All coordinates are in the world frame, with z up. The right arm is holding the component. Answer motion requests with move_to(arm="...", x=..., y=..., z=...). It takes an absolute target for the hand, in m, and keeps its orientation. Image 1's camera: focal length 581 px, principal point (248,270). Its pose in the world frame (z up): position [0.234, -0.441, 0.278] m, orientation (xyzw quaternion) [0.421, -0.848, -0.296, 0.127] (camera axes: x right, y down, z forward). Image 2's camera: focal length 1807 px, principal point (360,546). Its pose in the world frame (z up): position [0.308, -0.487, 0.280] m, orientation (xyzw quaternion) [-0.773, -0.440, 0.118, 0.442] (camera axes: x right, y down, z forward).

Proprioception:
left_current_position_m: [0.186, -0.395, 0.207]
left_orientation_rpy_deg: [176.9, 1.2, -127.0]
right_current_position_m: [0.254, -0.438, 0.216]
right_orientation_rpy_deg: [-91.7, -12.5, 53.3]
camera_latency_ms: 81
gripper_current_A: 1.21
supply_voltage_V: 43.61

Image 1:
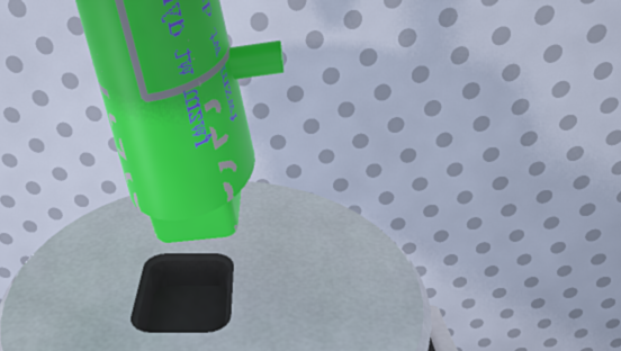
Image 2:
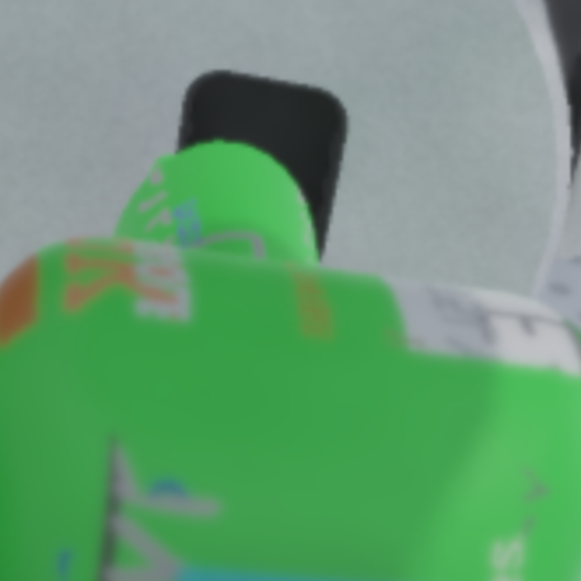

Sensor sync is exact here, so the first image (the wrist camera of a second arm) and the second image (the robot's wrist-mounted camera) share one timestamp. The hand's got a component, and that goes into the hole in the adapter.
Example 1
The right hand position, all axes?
[0.254, -0.438, 0.216]
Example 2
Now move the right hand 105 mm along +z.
move_to(arm="right", x=0.254, y=-0.438, z=0.321)
